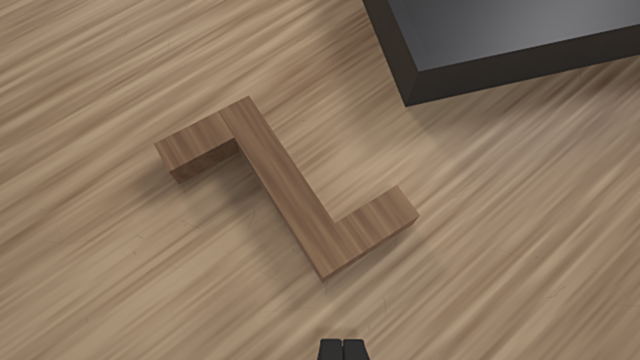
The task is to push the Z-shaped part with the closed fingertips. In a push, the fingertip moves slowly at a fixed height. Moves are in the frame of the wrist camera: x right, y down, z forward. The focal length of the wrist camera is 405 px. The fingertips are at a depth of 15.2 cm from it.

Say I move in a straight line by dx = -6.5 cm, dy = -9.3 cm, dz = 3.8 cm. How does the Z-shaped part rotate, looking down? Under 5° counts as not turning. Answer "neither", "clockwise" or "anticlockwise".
clockwise

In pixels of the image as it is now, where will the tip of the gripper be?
(198, 124)

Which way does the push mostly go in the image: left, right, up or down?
up
